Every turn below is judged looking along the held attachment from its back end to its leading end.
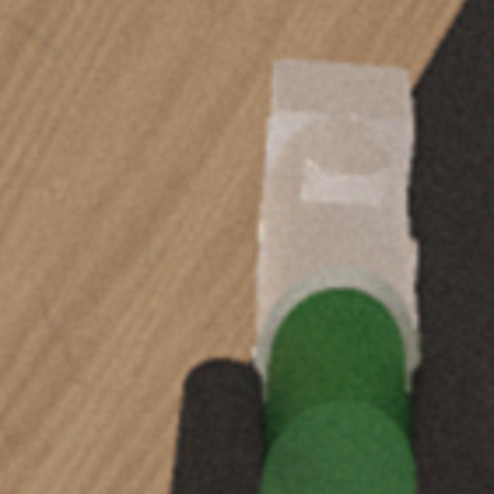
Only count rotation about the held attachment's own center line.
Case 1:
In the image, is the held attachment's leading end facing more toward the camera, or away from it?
away
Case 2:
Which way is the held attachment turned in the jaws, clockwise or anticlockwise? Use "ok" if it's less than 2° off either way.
clockwise
